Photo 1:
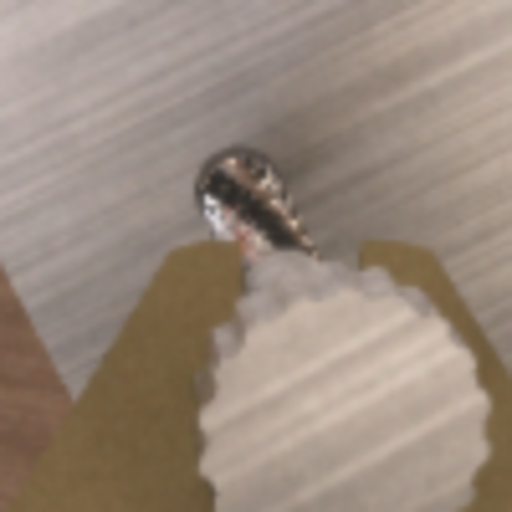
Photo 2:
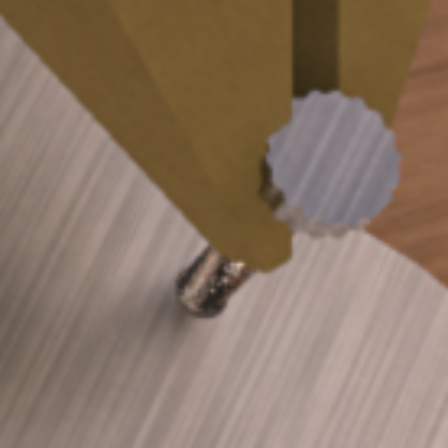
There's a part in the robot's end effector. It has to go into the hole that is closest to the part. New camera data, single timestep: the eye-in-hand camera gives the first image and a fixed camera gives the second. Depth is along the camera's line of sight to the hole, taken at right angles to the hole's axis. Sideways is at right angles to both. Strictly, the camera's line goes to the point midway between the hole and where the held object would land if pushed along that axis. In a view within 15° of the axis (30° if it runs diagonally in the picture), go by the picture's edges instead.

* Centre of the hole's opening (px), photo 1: (239, 190)
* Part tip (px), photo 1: (240, 195)
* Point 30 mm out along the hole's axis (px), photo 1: (216, 357)
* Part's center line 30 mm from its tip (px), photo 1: (314, 362)
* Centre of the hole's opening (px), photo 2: (201, 291)
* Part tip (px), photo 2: (202, 288)
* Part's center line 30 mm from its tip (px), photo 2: (302, 189)
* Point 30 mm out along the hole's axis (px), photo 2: (338, 168)
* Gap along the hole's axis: 0 mm
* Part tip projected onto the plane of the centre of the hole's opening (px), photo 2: (200, 290)
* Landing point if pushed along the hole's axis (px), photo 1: (240, 193)

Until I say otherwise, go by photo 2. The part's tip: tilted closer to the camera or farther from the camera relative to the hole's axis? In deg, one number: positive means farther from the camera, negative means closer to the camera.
8

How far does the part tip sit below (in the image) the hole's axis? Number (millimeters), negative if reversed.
0

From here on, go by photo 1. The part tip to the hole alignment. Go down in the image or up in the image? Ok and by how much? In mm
0 mm
